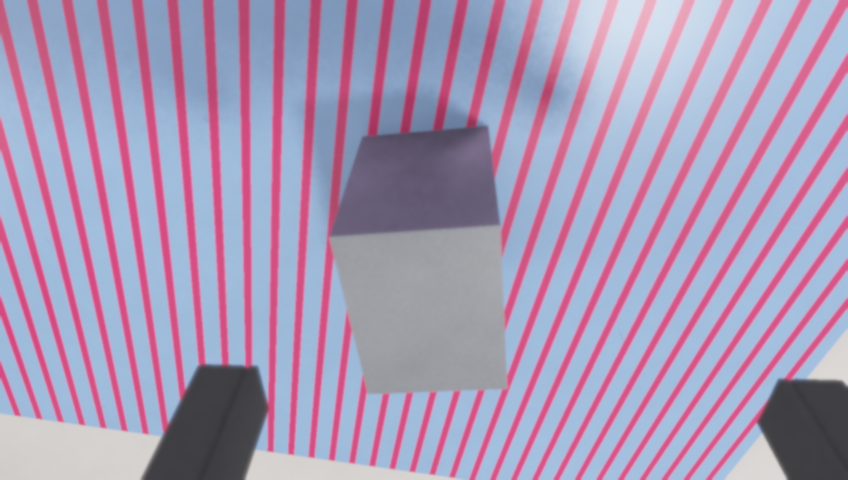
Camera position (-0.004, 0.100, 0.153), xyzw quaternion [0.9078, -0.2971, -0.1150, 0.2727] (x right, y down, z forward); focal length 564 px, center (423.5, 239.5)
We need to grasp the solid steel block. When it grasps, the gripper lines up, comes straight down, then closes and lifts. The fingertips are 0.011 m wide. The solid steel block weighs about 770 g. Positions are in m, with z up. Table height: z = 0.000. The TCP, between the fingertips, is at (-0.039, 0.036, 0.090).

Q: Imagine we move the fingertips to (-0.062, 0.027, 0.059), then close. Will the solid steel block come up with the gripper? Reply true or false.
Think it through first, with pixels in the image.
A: Open fingertips: (262, 339) and (613, 347)
Their height above the table: 0.059 m
Way in: clear.
Between the pads: nothing. They close 0.006 m short of it.
Answer: false

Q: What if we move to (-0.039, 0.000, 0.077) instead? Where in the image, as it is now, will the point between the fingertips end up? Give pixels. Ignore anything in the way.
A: (595, 436)

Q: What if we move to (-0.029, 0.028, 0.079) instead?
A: (573, 347)
